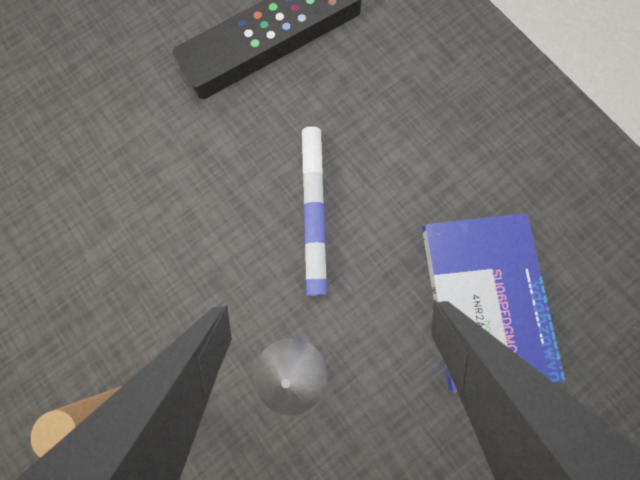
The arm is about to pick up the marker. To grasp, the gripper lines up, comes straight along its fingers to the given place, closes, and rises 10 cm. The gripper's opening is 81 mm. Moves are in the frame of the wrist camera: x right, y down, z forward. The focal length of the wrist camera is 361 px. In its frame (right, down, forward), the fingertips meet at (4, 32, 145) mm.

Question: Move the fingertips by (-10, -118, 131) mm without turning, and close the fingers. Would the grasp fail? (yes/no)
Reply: yes

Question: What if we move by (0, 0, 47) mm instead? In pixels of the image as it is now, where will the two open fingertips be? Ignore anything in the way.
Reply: (251, 302) and (404, 298)

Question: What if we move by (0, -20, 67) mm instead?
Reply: (258, 262) and (396, 259)

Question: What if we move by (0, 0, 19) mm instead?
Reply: (240, 312) and (419, 308)
